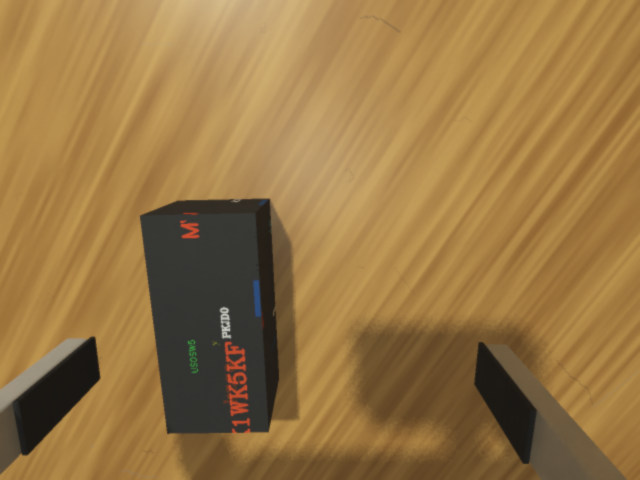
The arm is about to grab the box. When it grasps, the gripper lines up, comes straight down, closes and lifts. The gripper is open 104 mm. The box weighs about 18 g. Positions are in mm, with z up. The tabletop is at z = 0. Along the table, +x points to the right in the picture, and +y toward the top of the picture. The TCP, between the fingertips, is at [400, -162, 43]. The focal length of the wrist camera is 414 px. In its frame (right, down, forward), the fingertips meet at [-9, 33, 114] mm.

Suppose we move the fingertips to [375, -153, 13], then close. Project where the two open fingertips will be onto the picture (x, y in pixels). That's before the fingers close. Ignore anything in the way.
[69, 288] and [372, 292]

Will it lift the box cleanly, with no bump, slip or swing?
Yes.

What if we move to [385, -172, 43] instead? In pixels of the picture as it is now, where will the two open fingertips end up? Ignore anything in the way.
[47, 388] and [416, 393]

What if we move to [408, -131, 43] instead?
[114, 249] and [517, 253]
